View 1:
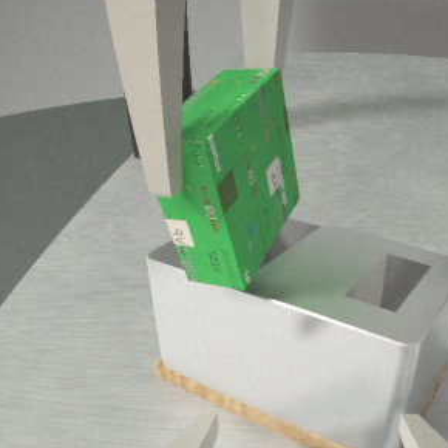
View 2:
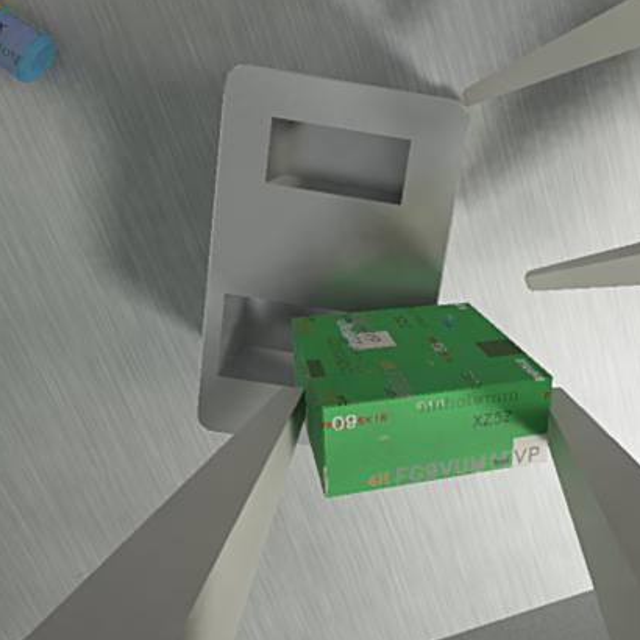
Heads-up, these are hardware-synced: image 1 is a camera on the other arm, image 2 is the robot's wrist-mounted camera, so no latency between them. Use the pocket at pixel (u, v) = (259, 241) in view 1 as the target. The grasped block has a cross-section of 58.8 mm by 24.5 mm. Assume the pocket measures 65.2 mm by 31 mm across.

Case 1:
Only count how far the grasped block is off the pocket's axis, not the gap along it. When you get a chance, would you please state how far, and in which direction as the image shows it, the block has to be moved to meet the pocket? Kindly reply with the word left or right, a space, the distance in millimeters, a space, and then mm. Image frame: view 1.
right 5.1 mm

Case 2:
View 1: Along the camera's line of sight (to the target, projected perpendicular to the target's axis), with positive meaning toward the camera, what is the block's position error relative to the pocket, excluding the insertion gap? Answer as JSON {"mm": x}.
{"mm": 26.1}

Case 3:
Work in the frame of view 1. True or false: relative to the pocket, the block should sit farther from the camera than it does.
True

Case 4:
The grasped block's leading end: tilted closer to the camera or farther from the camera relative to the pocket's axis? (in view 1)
farther

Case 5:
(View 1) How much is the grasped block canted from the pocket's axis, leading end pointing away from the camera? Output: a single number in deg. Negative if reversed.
14

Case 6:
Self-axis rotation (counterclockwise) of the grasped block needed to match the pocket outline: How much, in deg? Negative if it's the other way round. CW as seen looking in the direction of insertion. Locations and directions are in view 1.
-9

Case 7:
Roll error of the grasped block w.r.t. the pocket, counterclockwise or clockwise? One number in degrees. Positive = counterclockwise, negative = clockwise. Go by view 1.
9
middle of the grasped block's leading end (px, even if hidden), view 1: (247, 237)
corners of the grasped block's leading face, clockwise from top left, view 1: (250, 194), (299, 199), (244, 290), (190, 281)
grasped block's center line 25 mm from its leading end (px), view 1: (235, 187)
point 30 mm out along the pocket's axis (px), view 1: (259, 181)
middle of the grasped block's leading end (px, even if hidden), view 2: (383, 344)
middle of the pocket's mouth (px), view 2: (313, 349)
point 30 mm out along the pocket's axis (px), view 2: (298, 382)
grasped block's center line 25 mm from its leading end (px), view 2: (403, 375)
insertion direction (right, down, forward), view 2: [0.00, -0.25, 0.97]
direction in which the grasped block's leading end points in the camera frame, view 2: [-0.29, -0.29, 0.91]
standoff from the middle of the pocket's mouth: 14.5 mm
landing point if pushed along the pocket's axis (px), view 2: (385, 330)
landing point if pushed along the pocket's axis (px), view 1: (248, 268)
